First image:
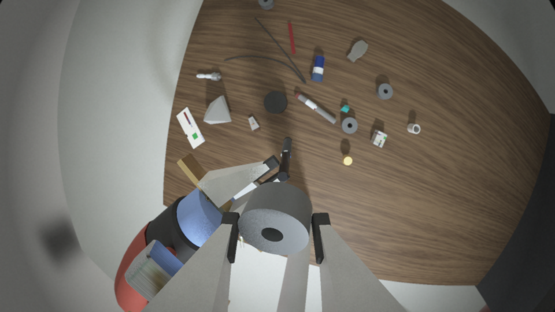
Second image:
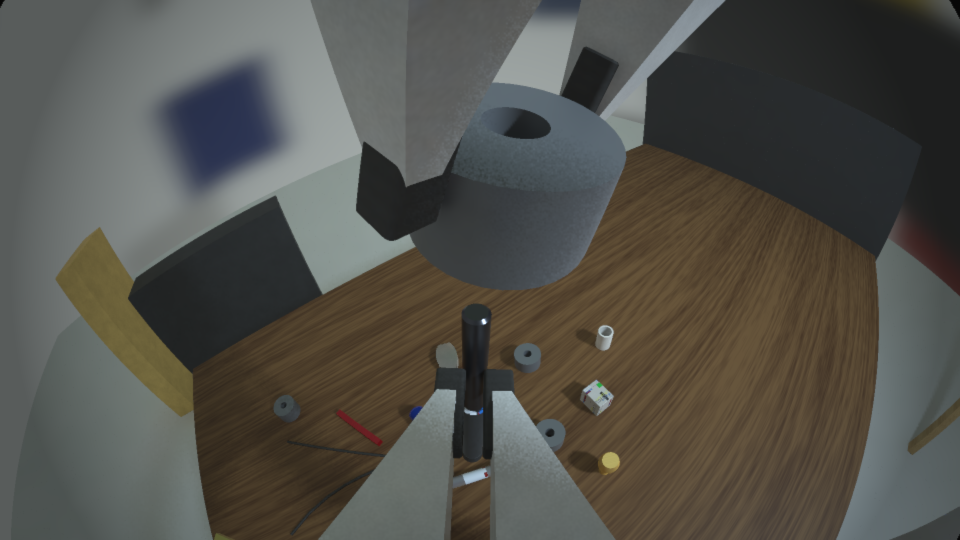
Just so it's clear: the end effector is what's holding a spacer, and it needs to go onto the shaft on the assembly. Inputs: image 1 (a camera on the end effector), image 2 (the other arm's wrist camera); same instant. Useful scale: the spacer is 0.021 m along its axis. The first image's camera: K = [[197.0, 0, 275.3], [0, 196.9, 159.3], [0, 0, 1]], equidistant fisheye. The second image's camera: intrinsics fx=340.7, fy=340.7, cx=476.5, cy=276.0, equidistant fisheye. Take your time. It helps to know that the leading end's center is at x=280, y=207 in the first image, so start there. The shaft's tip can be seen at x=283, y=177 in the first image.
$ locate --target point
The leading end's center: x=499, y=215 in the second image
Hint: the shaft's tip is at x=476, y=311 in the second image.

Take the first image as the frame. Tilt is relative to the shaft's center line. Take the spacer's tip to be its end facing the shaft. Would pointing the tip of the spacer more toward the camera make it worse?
Yes
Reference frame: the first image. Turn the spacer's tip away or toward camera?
away
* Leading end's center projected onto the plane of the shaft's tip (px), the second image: x=492, y=319
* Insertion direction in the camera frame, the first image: [0.09, -0.34, 0.94]
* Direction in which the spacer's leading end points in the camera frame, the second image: [-0.08, 0.61, 0.79]
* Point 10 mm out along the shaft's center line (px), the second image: x=477, y=283
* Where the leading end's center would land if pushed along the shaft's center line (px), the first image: x=283, y=183
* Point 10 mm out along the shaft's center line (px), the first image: x=282, y=183
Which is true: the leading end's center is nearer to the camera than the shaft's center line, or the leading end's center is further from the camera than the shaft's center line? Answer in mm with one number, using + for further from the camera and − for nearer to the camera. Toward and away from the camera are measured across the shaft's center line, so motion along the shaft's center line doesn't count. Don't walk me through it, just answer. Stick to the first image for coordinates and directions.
5
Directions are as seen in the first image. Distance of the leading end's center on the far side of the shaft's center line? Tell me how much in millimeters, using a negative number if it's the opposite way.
5
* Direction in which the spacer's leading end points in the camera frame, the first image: [0.22, -0.50, 0.84]
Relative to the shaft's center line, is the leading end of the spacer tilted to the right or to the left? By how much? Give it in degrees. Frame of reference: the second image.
4° left
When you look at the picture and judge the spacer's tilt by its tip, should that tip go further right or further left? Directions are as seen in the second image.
The tip should go further right.
